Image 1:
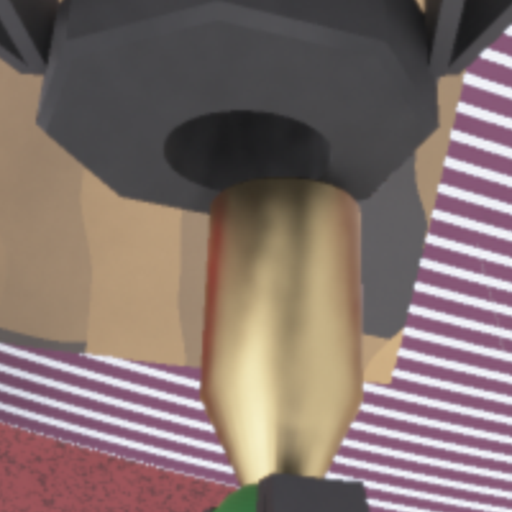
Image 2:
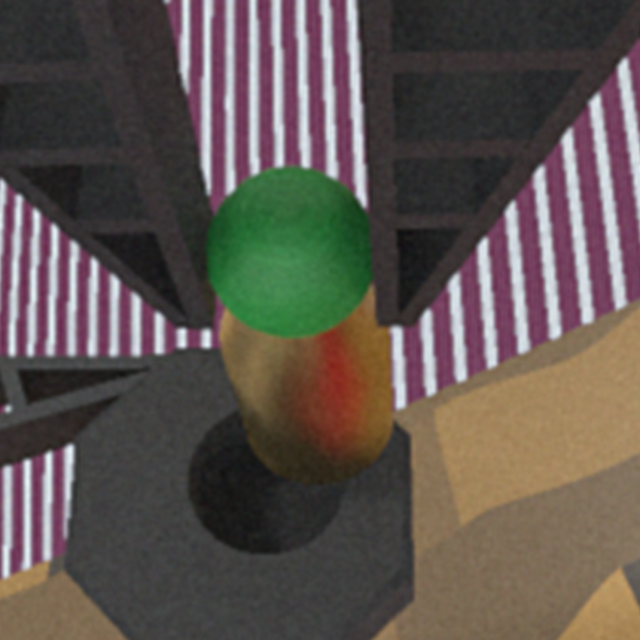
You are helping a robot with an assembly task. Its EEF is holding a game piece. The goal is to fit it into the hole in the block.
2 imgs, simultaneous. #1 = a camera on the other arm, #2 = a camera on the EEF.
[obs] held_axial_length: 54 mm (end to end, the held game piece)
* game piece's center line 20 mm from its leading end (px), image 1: [282, 352]
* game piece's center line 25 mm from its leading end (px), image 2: [305, 336]
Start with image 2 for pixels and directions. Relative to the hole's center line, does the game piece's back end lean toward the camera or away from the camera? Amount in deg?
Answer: 0 degrees
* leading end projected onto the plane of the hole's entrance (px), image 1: [285, 191]
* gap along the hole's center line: 3 mm
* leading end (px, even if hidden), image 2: [319, 416]
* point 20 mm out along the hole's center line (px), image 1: [241, 302]
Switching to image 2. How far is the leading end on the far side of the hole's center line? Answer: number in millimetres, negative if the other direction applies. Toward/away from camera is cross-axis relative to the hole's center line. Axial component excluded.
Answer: 6
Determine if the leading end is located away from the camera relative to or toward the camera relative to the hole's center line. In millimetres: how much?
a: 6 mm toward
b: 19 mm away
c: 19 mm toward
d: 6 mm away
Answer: d
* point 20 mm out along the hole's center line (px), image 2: [249, 423]
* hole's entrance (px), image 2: [266, 478]
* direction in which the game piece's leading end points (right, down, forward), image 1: [0.00, -0.79, 0.61]
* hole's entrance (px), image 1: [247, 155]
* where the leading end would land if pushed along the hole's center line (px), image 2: [320, 424]
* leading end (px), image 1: [285, 210]
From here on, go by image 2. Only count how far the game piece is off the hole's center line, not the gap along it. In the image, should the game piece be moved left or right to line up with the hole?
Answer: Left
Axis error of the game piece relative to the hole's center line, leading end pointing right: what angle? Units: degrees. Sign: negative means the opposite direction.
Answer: 0
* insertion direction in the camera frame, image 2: [0.02, 0.51, 0.86]
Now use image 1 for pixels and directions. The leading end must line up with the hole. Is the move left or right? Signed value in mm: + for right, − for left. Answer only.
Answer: -5
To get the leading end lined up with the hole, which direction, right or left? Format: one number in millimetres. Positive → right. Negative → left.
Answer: -5
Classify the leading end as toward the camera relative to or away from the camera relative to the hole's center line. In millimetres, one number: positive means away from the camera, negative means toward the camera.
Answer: 9
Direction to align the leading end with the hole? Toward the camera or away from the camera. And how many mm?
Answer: toward, 9 mm
